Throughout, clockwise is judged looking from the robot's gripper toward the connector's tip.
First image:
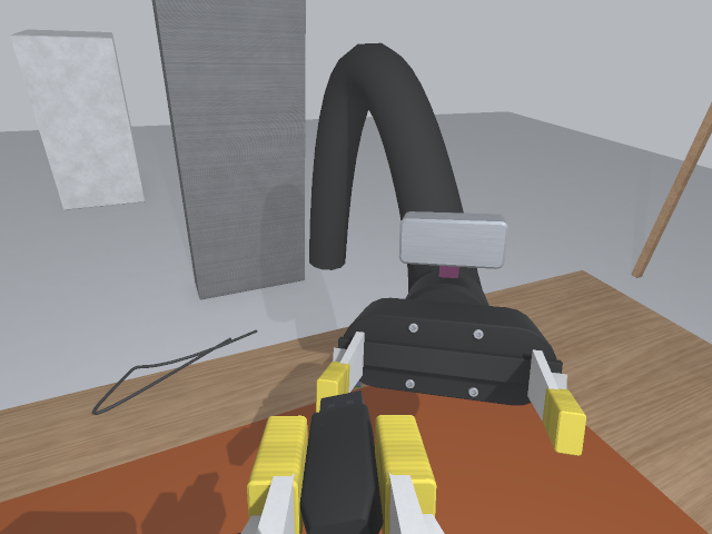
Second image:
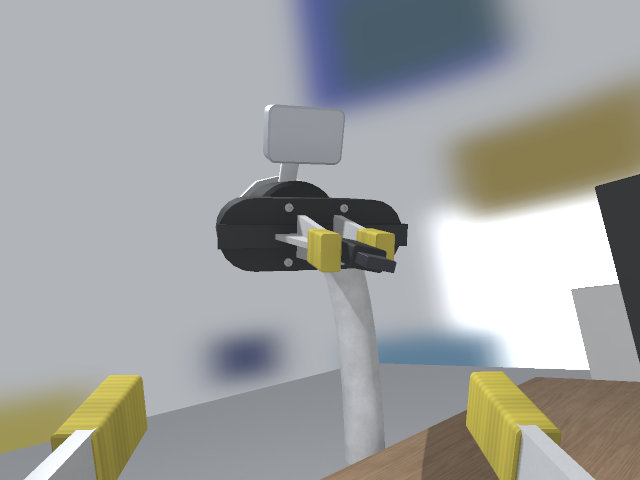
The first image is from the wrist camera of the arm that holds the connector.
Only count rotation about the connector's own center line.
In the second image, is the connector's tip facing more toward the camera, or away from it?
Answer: Toward
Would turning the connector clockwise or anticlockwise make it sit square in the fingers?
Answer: Clockwise
